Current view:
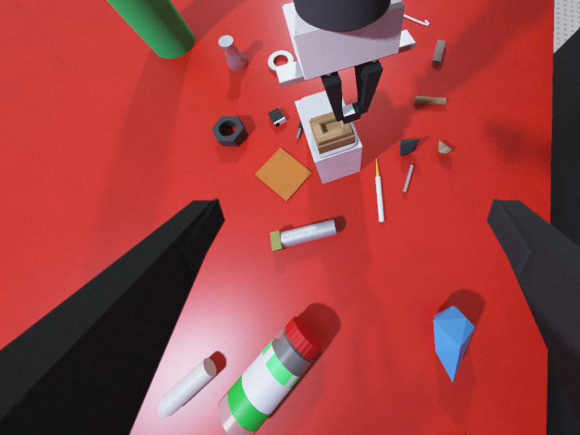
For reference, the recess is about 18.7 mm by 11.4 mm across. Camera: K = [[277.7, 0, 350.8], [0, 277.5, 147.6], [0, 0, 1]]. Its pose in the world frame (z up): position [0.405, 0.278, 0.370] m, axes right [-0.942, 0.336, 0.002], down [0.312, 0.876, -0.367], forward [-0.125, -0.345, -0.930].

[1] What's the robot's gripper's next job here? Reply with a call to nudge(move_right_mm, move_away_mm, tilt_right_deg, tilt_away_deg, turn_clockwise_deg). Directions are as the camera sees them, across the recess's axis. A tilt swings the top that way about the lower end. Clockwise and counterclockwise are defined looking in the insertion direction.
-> nudge(-19.2, -5.7, -2, 6, 0)
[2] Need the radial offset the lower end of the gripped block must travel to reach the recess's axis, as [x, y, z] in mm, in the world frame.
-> [20.0, 0.6, 0.0]
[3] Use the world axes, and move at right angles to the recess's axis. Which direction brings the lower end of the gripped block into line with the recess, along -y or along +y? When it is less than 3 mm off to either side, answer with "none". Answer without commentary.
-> none
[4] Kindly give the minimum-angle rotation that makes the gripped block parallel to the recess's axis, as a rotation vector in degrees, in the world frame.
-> [6, 0, 0]
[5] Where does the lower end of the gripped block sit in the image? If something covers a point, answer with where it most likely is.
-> (350, 118)
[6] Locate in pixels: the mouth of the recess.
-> (331, 125)
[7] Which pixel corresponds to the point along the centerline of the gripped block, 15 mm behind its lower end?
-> (350, 112)
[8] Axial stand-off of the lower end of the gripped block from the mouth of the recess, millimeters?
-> 0.7 mm
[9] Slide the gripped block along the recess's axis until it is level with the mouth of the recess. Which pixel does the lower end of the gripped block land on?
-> (350, 118)
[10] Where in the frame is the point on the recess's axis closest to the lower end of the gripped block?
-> (331, 124)
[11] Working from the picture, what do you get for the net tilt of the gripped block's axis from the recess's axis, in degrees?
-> 6.1
